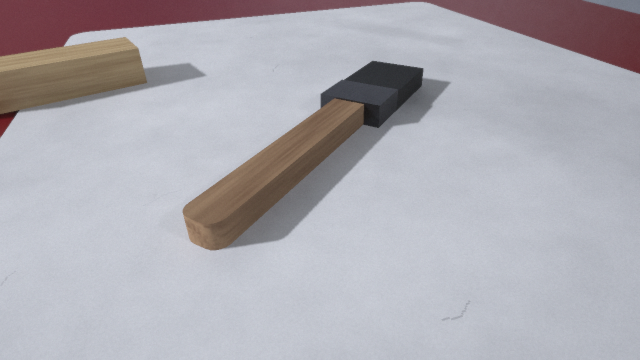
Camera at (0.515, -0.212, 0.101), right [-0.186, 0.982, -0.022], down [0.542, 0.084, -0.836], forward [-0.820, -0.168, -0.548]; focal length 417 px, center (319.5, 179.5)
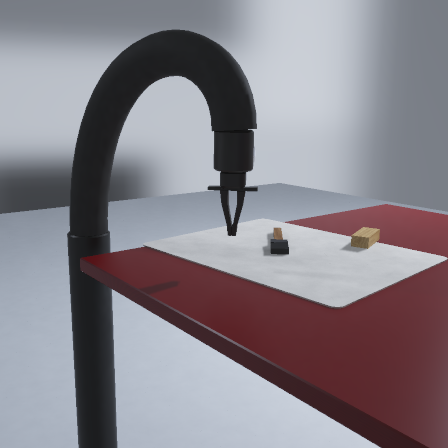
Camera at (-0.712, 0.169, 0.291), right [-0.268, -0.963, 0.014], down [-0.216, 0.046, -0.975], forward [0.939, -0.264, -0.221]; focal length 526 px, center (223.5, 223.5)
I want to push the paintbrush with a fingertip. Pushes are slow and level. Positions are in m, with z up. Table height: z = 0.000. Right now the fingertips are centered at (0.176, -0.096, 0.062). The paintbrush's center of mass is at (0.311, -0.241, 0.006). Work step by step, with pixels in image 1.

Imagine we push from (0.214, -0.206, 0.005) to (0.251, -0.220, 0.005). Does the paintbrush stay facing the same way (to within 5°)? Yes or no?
Center of mass: (342, 116)
Path: (409, 64) to (388, 81)
Looking along the push, its line passes 0.001 m right of the center of mass.
That leaves almost no lever to turn it.
Answer: Yes
